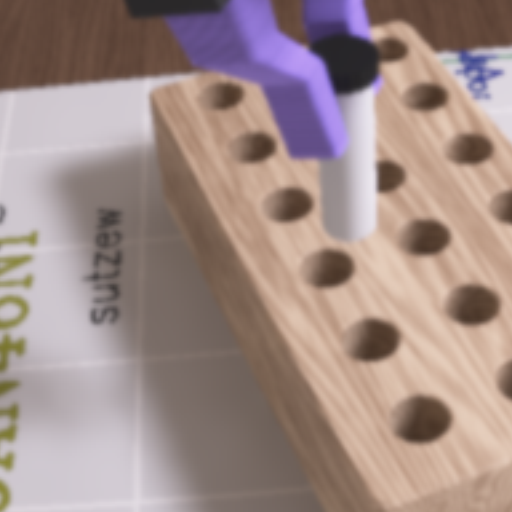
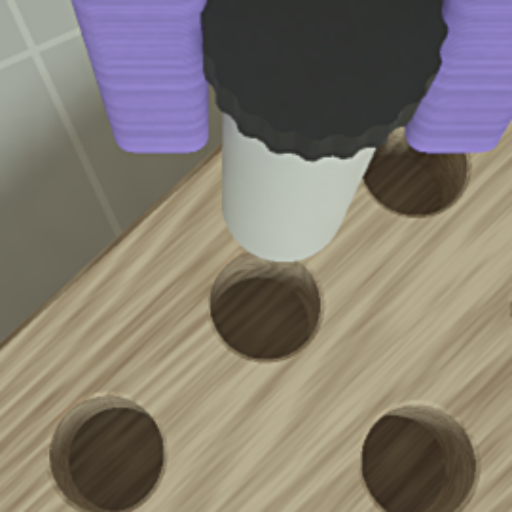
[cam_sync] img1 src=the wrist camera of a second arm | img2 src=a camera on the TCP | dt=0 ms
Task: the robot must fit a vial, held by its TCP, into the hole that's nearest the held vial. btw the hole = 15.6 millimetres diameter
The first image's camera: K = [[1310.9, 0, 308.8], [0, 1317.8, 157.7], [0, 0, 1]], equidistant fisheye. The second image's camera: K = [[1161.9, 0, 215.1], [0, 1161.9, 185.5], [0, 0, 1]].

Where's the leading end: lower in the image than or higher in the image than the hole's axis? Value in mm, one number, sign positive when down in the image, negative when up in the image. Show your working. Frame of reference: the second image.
Leading end at (282, 203), hole at (265, 303)
Gap along the axis ≈ 38.2 mm
Pushed straight in, it lands at (267, 269)
Its miss has a component of 33.5 px up in the image
Scale that way ≈ 7.02 px/mm
Offset = 33.5 / 7.02 = 4.8 mm
Answer: -4.8
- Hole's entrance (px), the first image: (369, 338)
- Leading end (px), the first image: (349, 225)
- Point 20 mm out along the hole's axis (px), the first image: (368, 284)
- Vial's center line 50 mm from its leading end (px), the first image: (342, 55)
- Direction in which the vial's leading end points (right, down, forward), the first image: [0.05, 0.78, 0.63]
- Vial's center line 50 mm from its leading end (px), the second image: (323, 23)
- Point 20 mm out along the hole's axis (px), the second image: (271, 277)
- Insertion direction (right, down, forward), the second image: [0.00, 0.26, 0.97]
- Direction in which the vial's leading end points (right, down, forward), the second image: [0.00, 0.26, 0.97]
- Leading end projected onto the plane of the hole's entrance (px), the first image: (353, 333)
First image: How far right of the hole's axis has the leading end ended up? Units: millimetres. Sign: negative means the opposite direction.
-4.3
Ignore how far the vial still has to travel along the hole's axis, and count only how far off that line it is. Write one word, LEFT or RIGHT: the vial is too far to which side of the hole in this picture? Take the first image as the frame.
LEFT
